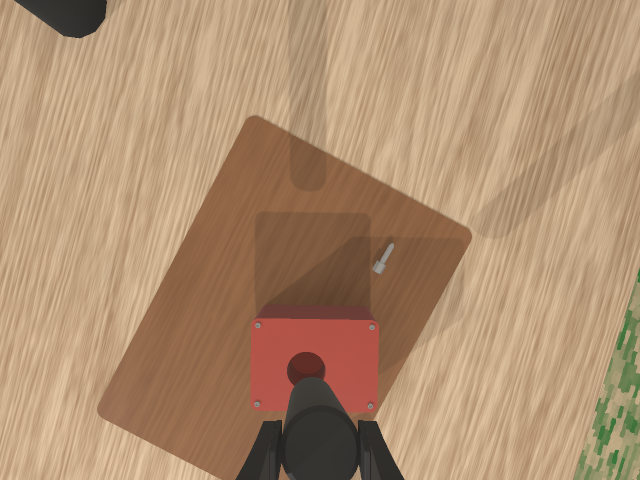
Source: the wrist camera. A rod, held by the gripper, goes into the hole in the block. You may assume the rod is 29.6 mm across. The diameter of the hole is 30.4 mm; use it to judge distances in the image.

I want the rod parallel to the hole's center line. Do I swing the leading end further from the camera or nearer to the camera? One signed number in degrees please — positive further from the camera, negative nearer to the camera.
-16.5
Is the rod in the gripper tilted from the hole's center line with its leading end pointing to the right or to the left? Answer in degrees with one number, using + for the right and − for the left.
-1.4
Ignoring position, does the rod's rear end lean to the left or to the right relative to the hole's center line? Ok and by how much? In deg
right, 1.4°
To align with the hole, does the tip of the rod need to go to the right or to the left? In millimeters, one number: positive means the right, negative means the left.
-5
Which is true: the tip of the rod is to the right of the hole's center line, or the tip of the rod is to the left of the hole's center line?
right
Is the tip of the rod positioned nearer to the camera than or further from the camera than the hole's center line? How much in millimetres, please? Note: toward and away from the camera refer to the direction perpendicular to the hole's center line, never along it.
further, 3 mm
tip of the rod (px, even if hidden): [311, 399]
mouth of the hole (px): [306, 370]
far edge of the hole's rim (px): [304, 390]
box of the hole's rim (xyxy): [287, 351, 325, 389]
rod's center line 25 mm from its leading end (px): [312, 405]
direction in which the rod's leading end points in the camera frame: [-0.04, 0.25, 0.97]
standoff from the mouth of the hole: 44 mm
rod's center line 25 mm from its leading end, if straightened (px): [310, 417]
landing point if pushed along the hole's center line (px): [312, 375]
